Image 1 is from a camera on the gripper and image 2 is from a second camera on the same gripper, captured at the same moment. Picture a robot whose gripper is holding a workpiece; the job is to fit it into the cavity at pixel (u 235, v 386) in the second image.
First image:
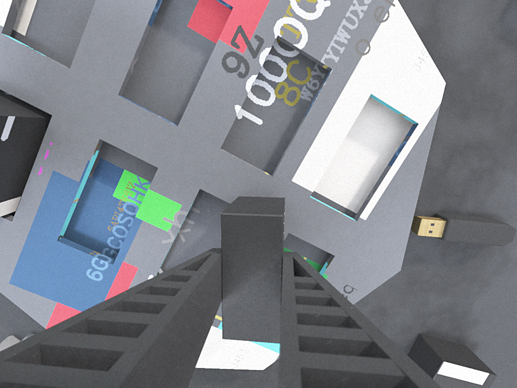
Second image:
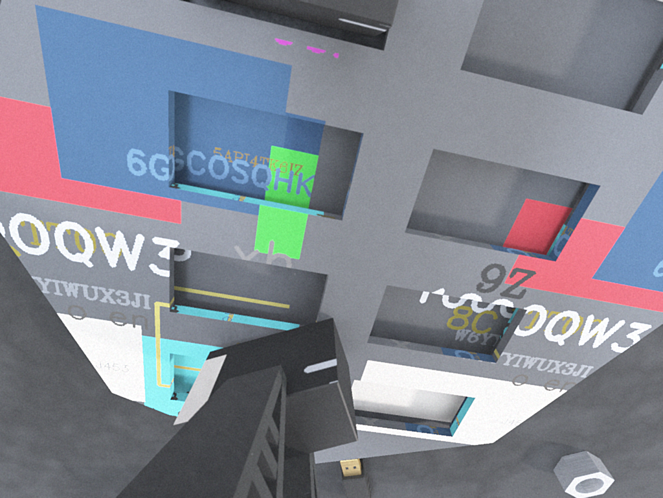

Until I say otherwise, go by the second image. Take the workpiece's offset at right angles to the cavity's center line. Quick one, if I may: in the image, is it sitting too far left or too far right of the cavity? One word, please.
right
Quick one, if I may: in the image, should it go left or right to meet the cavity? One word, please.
left
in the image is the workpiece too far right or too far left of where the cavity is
too far right
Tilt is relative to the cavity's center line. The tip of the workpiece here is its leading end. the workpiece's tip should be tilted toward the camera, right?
yes
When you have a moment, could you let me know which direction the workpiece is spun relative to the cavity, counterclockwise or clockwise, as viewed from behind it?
Counterclockwise
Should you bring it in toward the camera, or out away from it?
Out away from it
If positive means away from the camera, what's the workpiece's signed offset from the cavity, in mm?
-21.3 mm
